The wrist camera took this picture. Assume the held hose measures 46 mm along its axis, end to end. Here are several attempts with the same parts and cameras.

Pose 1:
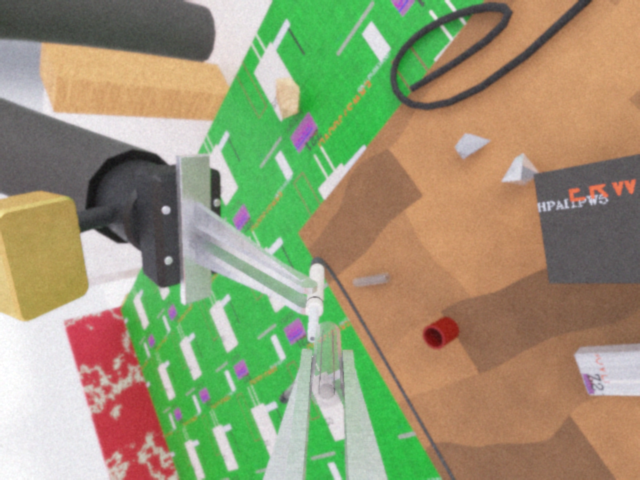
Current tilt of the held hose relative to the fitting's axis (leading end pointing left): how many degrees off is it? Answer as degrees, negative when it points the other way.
-1

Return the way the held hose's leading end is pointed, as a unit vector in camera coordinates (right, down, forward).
[0.02, -0.12, 0.99]

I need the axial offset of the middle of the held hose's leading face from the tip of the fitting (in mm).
2 mm

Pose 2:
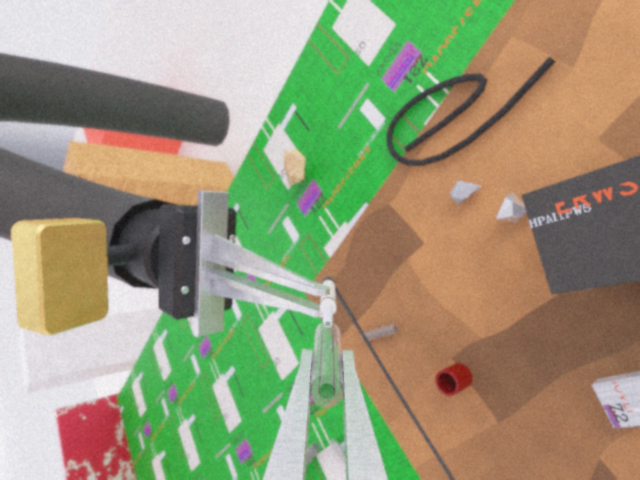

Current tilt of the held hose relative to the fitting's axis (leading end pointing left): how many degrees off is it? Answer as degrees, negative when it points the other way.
0

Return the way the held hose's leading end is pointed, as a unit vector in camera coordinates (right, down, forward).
[0.02, -0.12, 0.99]

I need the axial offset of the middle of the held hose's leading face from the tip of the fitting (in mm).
11 mm

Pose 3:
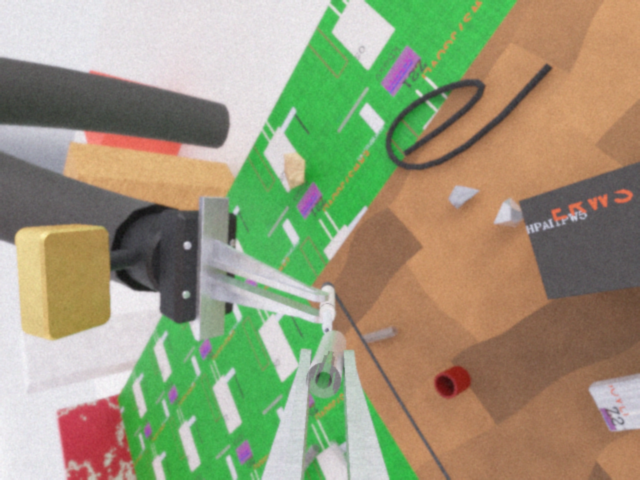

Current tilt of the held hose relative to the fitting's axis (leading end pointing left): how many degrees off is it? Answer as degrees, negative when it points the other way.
-4

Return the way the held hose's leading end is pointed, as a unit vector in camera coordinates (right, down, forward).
[0.10, 0.03, 0.99]

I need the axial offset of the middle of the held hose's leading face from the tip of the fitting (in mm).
14 mm

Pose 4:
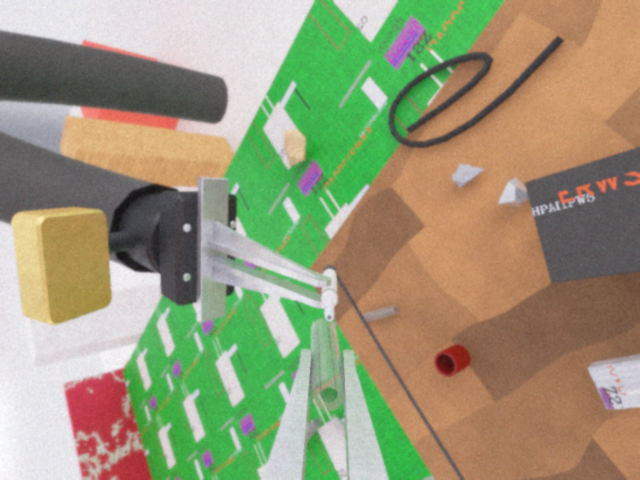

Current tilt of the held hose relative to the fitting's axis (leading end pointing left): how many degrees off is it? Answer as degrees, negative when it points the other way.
3

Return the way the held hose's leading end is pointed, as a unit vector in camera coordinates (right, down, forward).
[-0.03, -0.18, 0.98]

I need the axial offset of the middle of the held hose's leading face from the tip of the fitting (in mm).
13 mm

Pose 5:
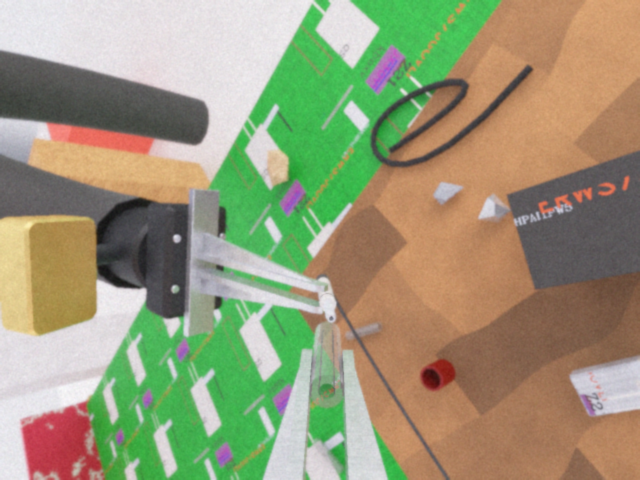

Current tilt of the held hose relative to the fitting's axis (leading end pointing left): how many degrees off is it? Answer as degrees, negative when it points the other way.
-4

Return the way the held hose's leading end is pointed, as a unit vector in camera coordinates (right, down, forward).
[0.02, -0.12, 0.99]

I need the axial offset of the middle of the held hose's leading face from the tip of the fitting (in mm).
14 mm

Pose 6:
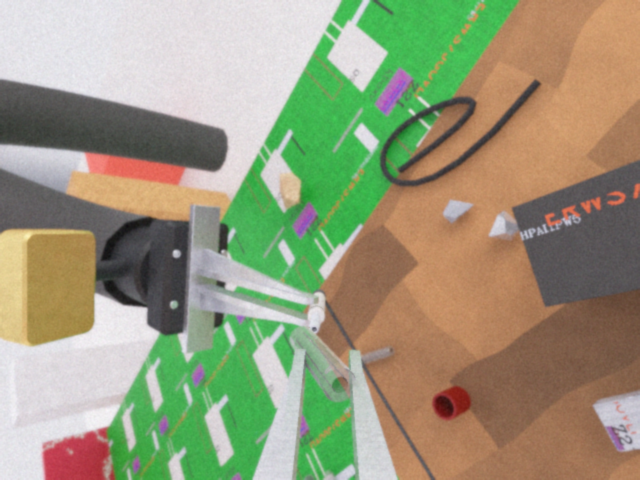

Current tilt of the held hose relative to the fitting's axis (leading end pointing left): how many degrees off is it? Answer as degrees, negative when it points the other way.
17

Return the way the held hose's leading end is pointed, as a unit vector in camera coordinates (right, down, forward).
[-0.28, -0.05, 0.96]

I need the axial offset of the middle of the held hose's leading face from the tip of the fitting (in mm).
8 mm

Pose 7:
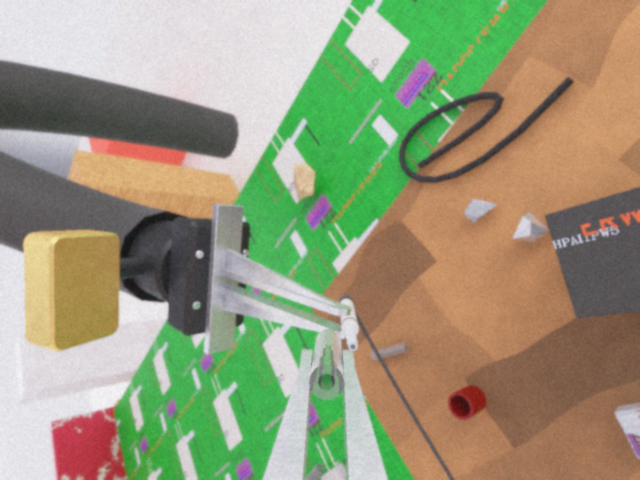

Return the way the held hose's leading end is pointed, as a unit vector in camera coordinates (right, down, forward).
[0.03, 0.01, 1.00]

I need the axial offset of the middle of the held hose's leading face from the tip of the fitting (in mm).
4 mm

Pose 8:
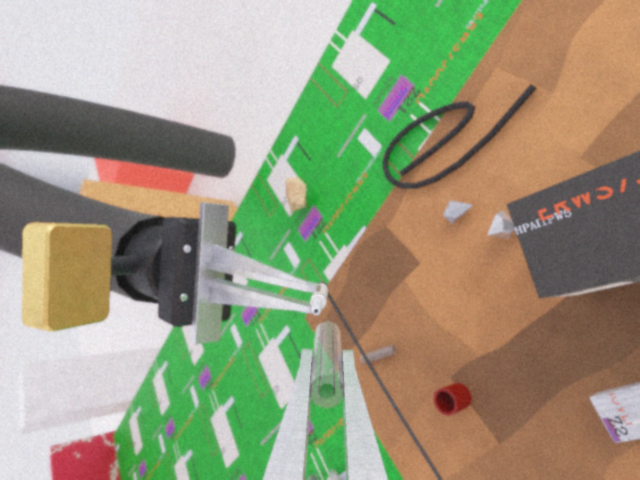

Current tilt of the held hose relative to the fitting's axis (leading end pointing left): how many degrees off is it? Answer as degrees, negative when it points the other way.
1

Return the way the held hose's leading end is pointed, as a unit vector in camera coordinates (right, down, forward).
[0.02, -0.12, 0.99]

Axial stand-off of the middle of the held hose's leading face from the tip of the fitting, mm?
Can't tell exactly when looking along the axis: probably 8 to 27 mm. A look from the side would help.
